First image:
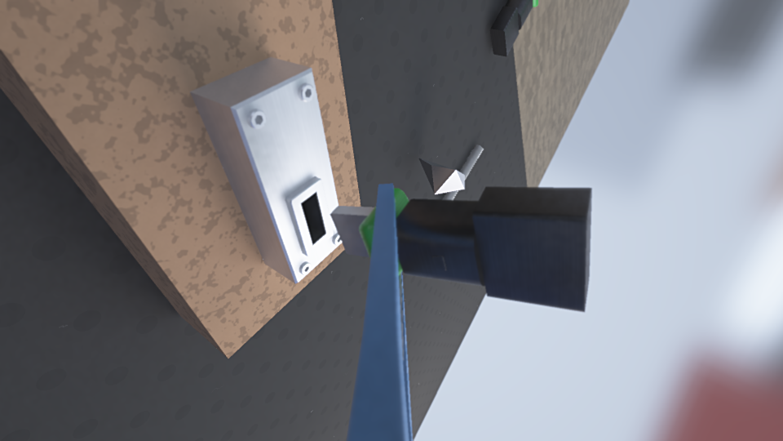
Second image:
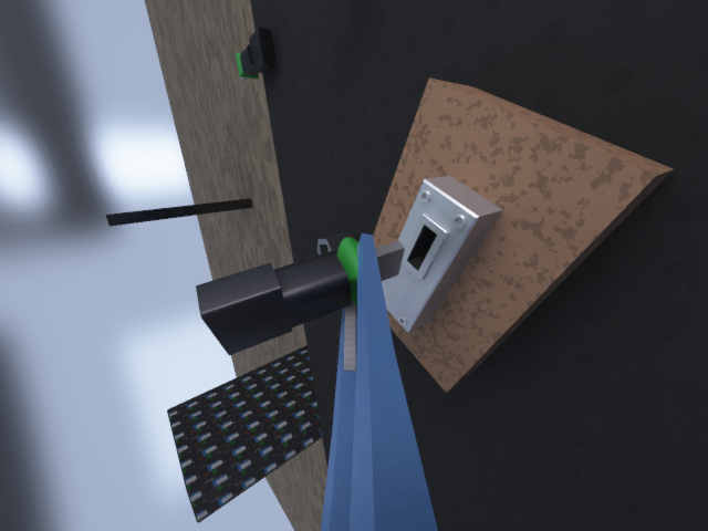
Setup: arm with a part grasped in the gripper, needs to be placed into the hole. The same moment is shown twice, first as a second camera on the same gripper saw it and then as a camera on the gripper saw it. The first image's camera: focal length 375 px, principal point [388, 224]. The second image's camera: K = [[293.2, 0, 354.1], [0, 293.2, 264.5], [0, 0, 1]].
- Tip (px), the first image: [341, 230]
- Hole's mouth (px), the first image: [314, 219]
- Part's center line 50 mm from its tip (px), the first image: [479, 242]
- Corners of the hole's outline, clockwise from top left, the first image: [301, 203], [315, 192], [325, 233], [313, 244]
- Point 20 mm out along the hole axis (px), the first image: [355, 240]
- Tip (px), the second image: [399, 258]
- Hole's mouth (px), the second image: [421, 248]
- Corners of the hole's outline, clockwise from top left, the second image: [424, 225], [436, 235], [417, 269], [407, 260]
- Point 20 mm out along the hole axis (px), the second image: [390, 258]
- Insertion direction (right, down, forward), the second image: [0.78, -0.24, 0.58]
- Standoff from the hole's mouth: 13.9 mm
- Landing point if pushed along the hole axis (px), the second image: [419, 251]
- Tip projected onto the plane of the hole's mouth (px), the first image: [313, 216]
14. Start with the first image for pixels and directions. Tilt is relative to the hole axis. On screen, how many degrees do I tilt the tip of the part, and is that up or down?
17.3°, up
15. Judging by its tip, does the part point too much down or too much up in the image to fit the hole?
down
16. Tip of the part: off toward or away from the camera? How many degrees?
Away, 7.0°
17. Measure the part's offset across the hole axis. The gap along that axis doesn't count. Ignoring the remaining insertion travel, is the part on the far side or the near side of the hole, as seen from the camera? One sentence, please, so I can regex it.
It is on the near side.
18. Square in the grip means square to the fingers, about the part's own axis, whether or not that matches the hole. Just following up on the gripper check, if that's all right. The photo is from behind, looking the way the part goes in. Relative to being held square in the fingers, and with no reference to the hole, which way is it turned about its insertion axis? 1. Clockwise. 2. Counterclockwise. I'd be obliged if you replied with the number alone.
1
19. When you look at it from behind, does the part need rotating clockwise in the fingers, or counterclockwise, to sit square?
counterclockwise
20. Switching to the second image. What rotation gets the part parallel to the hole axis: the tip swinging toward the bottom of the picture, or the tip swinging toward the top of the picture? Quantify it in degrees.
Down, 0.9 deg
